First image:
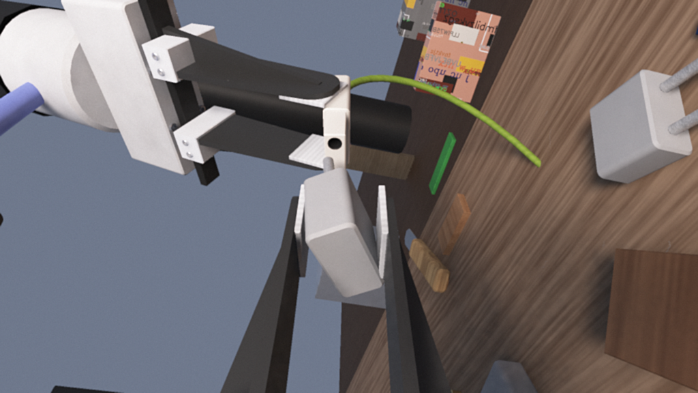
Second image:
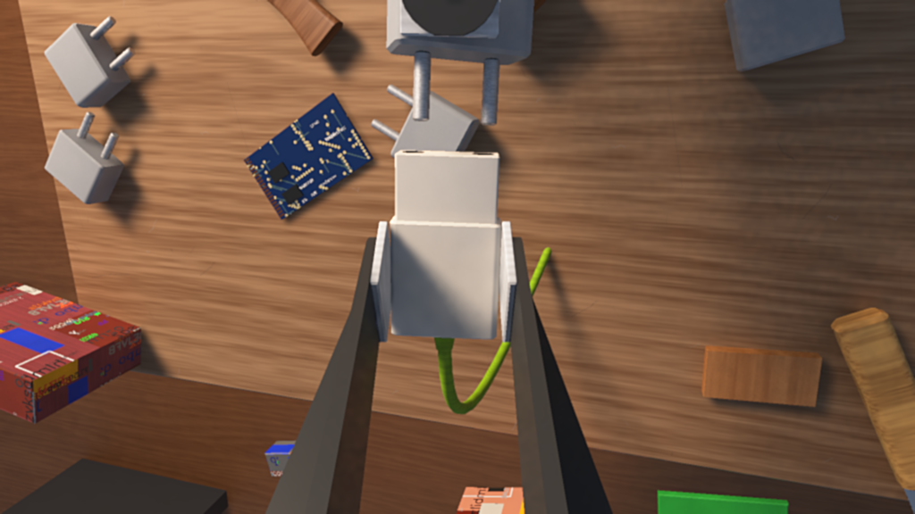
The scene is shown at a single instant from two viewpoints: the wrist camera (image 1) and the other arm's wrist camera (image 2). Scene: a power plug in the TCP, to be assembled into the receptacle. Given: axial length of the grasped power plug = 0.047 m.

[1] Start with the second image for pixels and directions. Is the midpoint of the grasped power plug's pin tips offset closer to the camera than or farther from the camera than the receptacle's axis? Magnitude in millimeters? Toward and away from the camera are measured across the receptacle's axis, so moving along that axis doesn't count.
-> farther, 0.7 mm
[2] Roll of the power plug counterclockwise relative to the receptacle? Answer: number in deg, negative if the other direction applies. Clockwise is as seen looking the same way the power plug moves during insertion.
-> 20
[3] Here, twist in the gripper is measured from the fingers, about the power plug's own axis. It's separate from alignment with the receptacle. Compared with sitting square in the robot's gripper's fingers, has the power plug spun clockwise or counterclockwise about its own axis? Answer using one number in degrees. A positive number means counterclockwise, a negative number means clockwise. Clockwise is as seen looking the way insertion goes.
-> 20
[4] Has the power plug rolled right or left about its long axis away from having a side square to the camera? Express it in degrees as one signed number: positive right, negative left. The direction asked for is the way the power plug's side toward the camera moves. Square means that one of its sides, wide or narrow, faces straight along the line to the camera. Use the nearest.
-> 17
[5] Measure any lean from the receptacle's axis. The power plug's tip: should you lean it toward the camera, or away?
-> away
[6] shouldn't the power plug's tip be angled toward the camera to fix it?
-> no
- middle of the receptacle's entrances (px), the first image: (335, 162)
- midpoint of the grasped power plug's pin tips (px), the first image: (336, 177)
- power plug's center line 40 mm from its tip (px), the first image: (345, 249)
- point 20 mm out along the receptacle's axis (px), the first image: (333, 192)
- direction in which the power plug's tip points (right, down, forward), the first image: [-0.10, -0.66, 0.74]
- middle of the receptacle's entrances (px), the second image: (448, 153)
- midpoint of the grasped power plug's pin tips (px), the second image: (455, 123)
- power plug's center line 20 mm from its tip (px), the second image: (458, 44)
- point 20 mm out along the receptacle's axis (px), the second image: (449, 75)
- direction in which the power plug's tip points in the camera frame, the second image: [-0.04, 0.98, 0.17]
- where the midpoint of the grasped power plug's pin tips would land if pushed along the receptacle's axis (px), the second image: (454, 152)
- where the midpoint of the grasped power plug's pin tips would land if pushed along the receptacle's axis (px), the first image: (337, 165)
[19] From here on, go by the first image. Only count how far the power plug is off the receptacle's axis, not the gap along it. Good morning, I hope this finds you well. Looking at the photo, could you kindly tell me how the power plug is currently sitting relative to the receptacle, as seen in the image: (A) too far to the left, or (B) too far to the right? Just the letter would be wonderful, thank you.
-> B
